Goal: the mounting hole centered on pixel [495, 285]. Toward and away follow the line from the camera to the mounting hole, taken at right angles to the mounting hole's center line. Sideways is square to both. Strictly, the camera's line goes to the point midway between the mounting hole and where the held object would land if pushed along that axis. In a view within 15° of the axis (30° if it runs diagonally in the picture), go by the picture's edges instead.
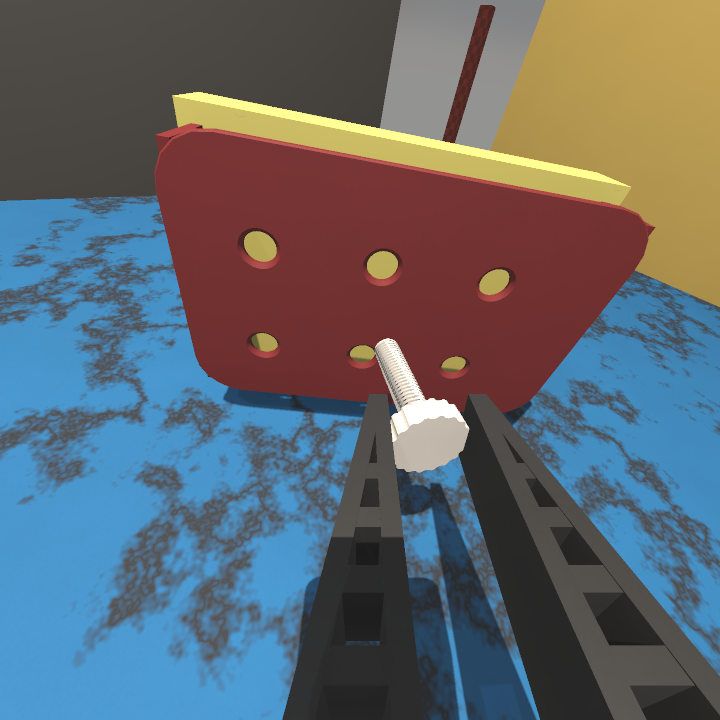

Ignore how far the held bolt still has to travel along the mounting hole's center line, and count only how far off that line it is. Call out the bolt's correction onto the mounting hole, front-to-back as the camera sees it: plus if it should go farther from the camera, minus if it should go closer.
-2.6 mm
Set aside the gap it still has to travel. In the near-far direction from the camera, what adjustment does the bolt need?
Move it nearer the camera.
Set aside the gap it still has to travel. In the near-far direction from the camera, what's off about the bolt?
It's too far from the camera.
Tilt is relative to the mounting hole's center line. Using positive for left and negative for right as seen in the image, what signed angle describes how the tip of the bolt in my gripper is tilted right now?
11°
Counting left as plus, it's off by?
37.7 mm
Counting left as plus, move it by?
-37.7 mm
